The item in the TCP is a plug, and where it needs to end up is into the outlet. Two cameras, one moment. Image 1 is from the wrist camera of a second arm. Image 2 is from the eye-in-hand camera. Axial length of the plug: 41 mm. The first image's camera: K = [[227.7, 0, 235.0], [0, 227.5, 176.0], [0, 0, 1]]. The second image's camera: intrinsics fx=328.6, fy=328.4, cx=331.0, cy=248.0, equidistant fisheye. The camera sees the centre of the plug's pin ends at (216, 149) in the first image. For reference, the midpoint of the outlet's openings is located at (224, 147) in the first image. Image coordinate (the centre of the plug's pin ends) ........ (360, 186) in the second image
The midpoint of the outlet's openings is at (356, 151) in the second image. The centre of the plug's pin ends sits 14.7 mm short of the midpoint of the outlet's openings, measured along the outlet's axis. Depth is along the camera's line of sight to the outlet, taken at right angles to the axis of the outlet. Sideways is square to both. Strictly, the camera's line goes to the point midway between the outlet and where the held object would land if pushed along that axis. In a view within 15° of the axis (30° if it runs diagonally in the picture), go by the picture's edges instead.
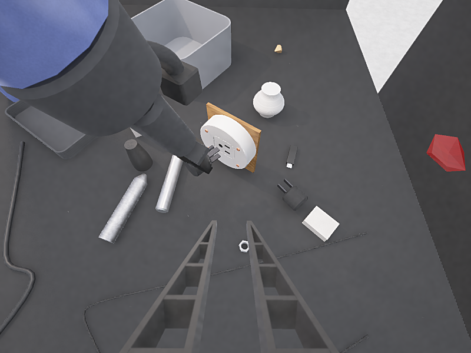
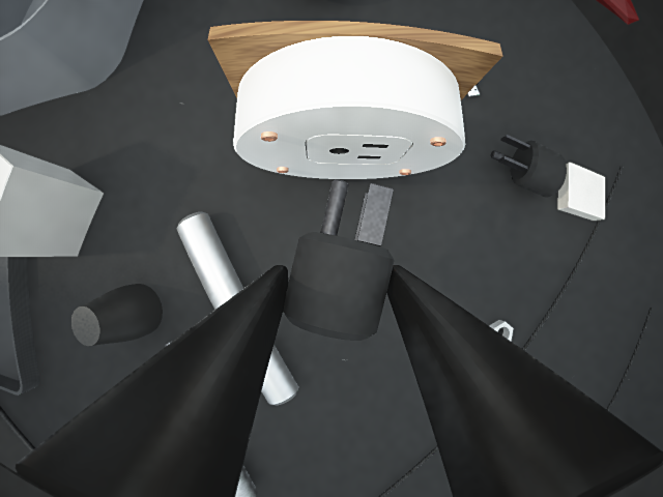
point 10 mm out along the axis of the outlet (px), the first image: (219, 152)
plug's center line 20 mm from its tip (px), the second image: (345, 254)
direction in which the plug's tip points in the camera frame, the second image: [0.23, -0.97, 0.03]
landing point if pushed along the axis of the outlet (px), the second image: (360, 138)
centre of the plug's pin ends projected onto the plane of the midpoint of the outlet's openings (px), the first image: (223, 141)
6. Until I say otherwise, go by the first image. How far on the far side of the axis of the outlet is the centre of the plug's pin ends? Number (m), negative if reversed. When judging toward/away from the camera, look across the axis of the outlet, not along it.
-0.0116
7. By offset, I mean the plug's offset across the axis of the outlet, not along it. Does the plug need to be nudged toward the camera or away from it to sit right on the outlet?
Away from it
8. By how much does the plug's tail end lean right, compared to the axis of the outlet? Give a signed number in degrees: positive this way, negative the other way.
-12
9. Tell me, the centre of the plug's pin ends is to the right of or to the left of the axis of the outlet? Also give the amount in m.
0.0061 m left
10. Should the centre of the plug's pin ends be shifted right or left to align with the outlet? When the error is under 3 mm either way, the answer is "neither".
right
